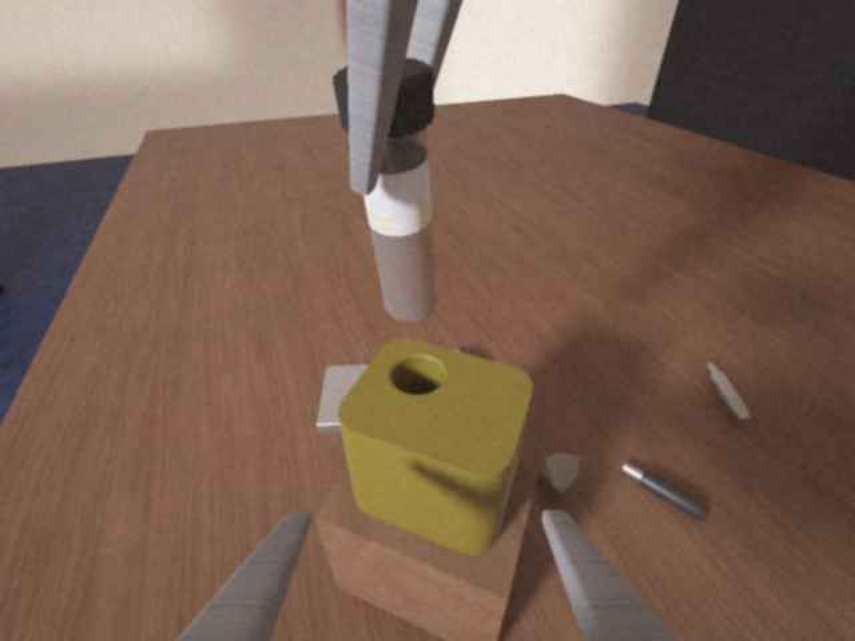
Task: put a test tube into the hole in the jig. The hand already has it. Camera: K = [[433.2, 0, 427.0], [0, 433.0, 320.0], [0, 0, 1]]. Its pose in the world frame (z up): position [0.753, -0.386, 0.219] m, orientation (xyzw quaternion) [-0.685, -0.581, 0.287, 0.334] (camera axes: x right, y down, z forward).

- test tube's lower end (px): (411, 304)
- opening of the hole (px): (417, 373)
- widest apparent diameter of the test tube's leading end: 46 px
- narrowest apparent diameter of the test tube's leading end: 33 px
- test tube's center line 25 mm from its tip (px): (403, 241)
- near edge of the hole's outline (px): (418, 393)
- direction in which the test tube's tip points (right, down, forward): [0.06, 0.66, 0.75]
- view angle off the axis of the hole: 45°
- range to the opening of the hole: 15.2 cm
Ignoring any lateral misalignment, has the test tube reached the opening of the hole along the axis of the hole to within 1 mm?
no
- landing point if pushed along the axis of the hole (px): (413, 364)
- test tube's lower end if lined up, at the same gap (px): (416, 312)
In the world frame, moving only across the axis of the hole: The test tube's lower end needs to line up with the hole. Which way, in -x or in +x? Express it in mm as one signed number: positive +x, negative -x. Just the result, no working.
5
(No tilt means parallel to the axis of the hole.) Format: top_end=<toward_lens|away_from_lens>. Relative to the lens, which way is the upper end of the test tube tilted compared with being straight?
top_end=toward_lens
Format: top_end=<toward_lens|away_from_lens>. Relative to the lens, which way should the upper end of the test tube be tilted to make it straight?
top_end=away_from_lens
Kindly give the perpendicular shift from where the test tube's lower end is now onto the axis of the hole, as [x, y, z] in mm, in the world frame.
[4.7, 0.9, 0.0]
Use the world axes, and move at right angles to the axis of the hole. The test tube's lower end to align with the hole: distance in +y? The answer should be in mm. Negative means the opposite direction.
1
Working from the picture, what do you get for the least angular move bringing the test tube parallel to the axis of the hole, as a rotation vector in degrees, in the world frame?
[-5, -10, 0]
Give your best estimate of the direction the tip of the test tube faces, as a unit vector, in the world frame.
[-0.17, 0.08, -0.98]
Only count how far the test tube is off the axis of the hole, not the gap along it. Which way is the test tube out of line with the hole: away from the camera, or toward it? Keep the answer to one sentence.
It is out of line away from the camera.
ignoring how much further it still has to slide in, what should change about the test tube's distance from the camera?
make it closer
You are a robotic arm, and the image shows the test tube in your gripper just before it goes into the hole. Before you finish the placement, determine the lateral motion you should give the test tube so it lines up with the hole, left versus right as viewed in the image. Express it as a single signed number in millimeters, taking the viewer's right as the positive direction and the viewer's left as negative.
+1 mm
